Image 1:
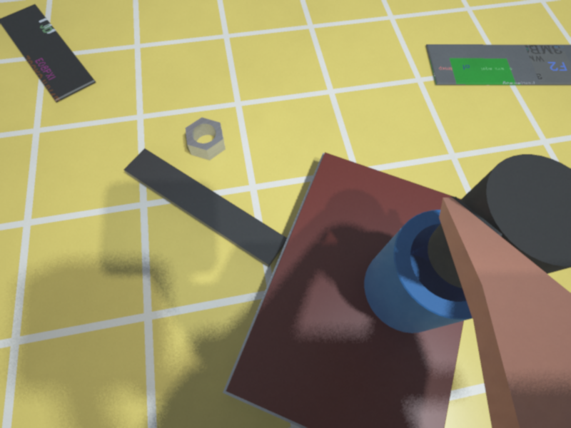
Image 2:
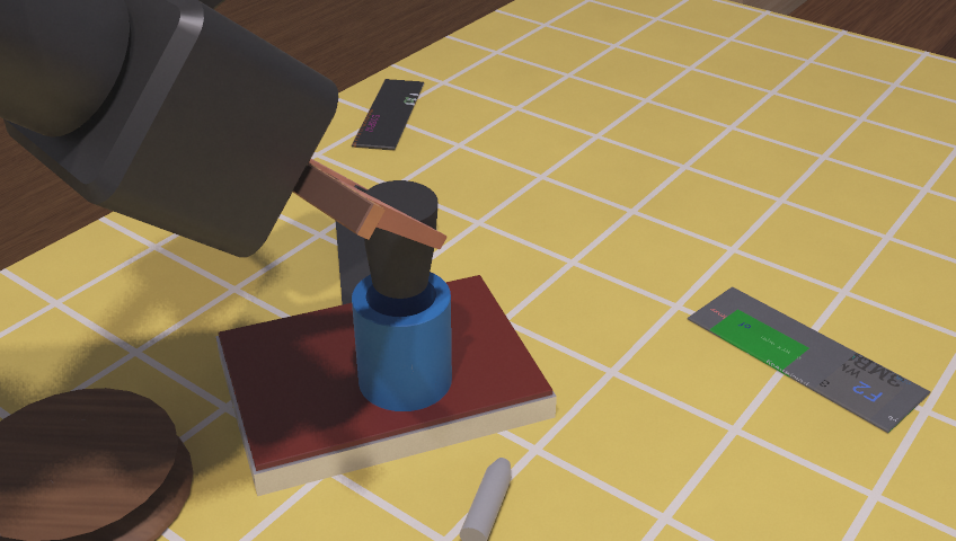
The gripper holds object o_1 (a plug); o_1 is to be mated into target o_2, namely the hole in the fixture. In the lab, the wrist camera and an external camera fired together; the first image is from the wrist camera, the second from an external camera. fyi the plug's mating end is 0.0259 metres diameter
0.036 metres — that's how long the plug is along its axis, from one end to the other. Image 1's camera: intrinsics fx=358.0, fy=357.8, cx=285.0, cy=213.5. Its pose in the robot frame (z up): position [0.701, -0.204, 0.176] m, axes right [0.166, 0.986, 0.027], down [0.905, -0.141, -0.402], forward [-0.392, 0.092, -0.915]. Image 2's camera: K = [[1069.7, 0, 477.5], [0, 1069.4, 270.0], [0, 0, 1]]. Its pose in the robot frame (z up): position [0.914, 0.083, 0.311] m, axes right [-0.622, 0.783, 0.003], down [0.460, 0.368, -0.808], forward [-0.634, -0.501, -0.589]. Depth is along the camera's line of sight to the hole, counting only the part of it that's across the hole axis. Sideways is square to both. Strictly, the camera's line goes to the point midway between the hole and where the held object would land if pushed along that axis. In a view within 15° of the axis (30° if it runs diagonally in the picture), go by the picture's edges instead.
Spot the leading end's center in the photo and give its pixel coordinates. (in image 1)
(460, 255)

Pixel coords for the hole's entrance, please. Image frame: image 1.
(450, 260)

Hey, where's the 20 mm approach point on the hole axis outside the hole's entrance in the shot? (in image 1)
(482, 240)

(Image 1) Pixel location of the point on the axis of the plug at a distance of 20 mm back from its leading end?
(500, 232)

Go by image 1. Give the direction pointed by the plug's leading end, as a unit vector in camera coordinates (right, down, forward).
[-0.08, 0.40, 0.91]

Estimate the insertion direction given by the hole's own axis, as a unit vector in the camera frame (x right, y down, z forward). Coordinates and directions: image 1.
[-0.03, 0.40, 0.92]

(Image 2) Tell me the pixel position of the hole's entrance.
(401, 295)

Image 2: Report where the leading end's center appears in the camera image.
(400, 280)

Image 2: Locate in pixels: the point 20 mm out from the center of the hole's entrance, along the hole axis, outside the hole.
(399, 252)

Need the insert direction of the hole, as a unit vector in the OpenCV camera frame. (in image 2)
[0.00, 0.81, 0.59]

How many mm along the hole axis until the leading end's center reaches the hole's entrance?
7.0 mm

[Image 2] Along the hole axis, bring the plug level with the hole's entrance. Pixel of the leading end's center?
(400, 295)

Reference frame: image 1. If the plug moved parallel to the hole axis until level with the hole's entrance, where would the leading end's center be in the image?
(450, 261)

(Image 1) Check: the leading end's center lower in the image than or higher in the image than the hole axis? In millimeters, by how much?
0.1 mm lower

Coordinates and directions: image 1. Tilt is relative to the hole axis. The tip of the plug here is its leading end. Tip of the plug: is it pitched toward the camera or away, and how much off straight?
Toward, 3°

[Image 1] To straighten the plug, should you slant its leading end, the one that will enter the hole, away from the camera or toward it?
away

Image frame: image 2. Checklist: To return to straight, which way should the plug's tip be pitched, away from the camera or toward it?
The tip should be pitched 2° toward the camera.

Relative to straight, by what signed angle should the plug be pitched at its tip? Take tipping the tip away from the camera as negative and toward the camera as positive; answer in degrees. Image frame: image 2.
+2°

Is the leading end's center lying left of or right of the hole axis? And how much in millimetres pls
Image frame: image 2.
0.1 mm left
